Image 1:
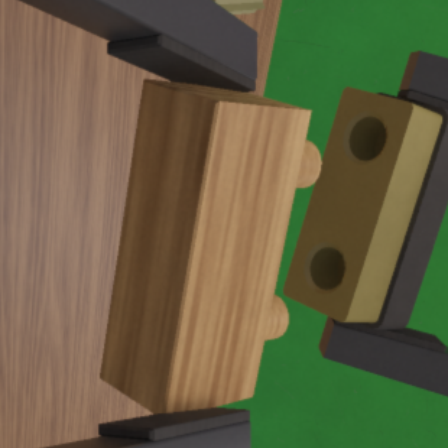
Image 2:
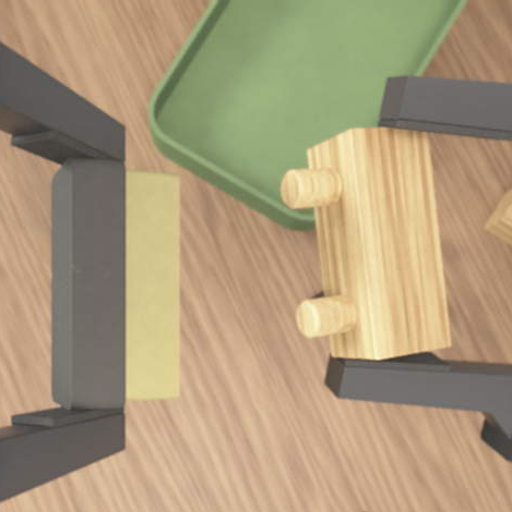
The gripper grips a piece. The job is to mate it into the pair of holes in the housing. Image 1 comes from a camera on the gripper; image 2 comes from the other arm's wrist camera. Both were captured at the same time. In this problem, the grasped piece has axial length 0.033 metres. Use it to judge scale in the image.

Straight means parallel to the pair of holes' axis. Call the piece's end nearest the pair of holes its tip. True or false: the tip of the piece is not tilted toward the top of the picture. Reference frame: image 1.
False

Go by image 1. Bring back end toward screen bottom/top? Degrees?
Toward screen top, 7.9°

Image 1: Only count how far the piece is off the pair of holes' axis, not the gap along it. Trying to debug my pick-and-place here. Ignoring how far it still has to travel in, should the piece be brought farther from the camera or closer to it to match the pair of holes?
Farther

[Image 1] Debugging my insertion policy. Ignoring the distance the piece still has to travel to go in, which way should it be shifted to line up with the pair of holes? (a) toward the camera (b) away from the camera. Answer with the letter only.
b

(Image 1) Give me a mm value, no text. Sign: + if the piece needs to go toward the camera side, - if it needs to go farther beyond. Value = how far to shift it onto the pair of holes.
-9.5

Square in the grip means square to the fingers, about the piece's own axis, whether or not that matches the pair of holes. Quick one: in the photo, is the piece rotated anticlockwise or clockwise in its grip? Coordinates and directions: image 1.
It's rotated clockwise in its grip.

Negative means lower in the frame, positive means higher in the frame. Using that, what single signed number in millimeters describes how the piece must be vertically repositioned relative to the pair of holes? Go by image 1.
+9.4 mm

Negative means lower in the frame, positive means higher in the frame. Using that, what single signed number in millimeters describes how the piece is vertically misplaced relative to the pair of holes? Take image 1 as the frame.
-9.4 mm

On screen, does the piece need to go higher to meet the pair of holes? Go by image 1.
Yes
